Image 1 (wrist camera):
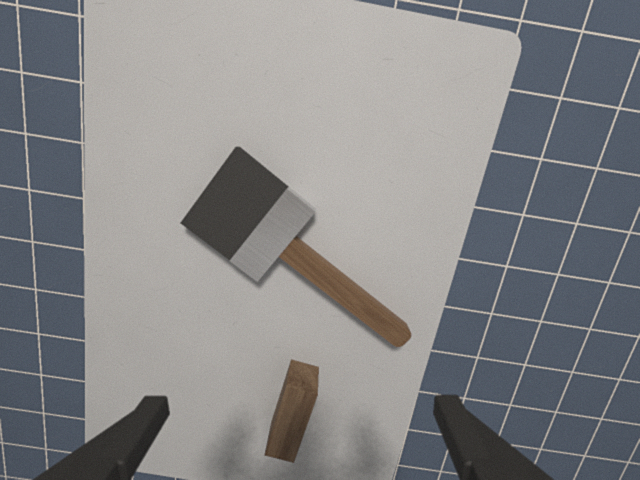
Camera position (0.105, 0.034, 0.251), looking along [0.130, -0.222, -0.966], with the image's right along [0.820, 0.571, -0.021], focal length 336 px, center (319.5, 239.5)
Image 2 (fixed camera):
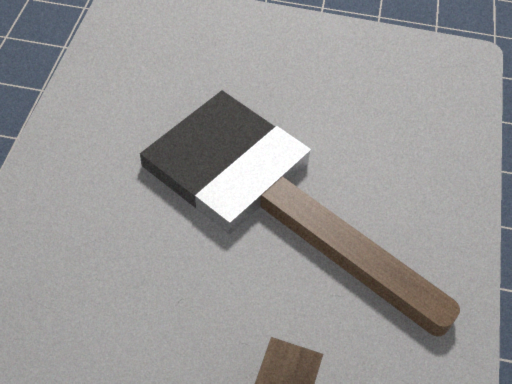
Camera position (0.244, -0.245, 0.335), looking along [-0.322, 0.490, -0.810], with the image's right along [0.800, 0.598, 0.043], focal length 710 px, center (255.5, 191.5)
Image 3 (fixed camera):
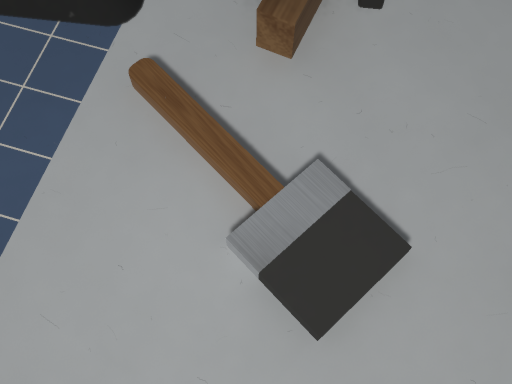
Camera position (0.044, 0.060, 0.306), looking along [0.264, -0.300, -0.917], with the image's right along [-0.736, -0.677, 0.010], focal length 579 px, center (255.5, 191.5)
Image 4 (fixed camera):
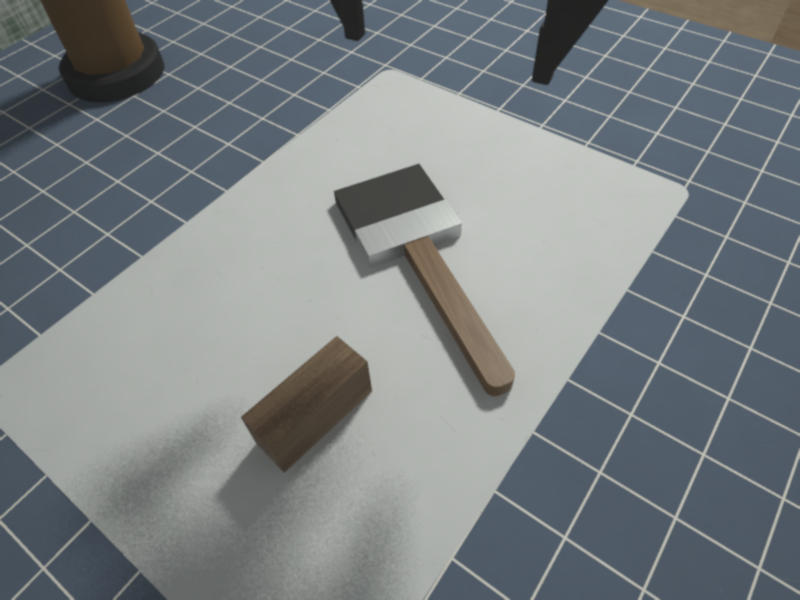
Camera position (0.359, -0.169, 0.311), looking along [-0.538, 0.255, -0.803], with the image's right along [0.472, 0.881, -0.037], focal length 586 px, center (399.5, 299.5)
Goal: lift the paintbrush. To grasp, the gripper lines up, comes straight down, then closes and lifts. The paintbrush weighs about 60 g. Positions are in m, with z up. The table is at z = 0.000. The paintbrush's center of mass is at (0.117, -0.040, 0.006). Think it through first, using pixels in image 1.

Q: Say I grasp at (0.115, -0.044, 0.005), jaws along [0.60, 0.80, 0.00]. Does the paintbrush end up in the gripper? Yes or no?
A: Open fingertips: (226, 262) and (332, 228)
Their height above the table: 0.005 m
Way in: clear.
The fingers overlap it by 0.008 m from their tips.
Width at the pads: 0.053 m
Once gripped, the pads press on it about 25° from head-on.
Weight: about 60 g
Center of mass: (284, 243), 0.011 m horizontally from the middle of where it's gripped
The pads can hold that.
Answer: Yes
